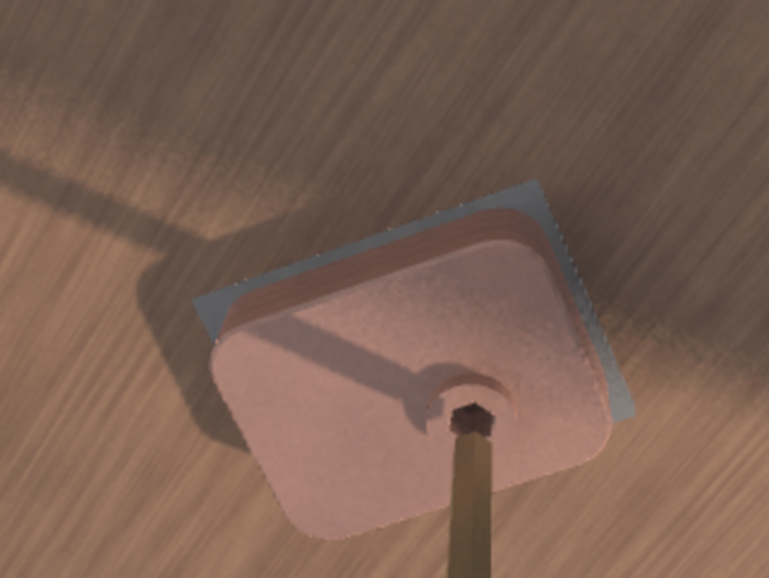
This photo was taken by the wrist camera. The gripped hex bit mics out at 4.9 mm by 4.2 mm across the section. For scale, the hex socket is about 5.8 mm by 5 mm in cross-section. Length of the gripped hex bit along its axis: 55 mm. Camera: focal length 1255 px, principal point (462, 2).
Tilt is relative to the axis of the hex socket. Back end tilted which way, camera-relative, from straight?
Toward the camera.
